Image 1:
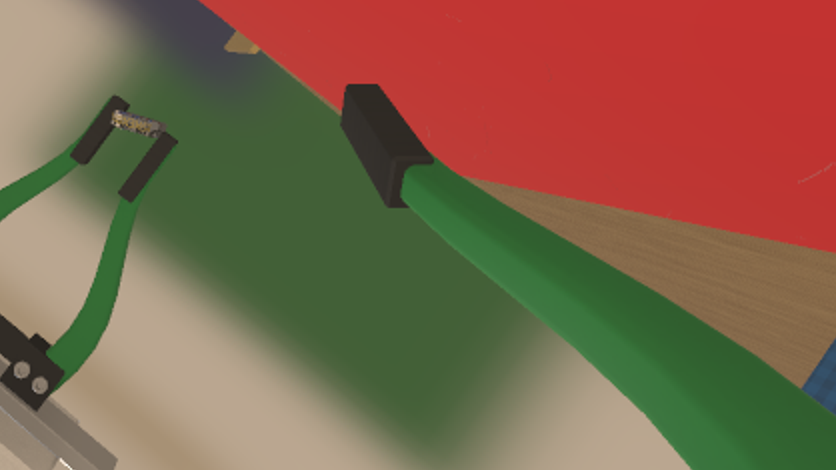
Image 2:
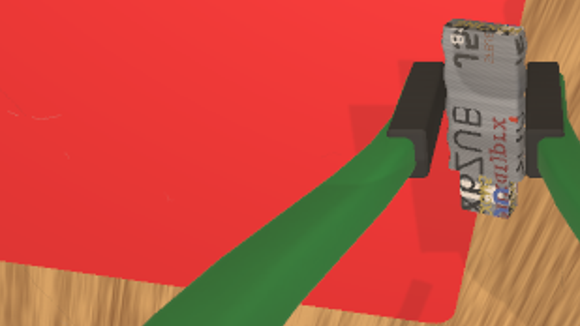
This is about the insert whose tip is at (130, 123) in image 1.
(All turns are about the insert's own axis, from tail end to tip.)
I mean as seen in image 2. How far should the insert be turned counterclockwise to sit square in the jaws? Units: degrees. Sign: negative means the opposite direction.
20

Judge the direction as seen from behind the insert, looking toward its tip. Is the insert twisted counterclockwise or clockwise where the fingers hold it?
clockwise
